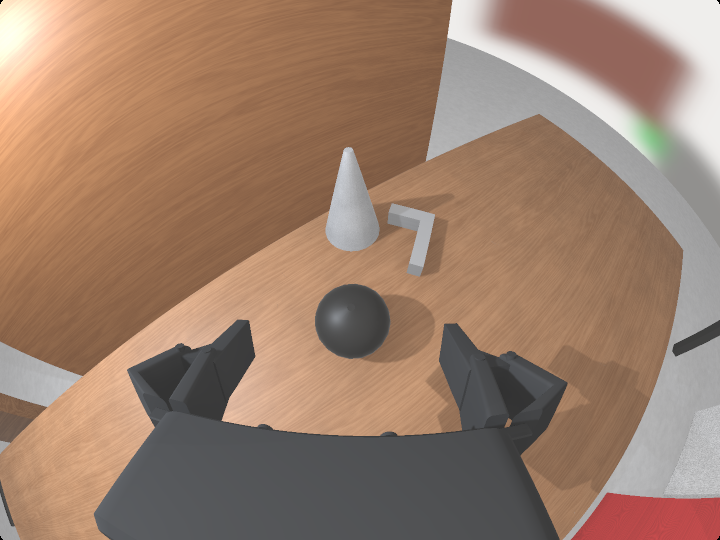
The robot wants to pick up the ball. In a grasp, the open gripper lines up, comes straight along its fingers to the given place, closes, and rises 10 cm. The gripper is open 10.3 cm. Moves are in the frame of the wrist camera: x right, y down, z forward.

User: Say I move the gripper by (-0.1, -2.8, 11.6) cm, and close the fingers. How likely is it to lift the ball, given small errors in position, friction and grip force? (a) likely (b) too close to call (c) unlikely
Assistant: c

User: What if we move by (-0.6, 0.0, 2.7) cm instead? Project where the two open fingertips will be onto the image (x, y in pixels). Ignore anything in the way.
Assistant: (259, 329) and (420, 333)

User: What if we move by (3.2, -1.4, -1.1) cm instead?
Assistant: (303, 320) and (504, 318)

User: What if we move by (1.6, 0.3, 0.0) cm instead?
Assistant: (280, 346) and (469, 346)

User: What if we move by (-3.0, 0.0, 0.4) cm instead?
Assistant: (210, 334) and (385, 343)
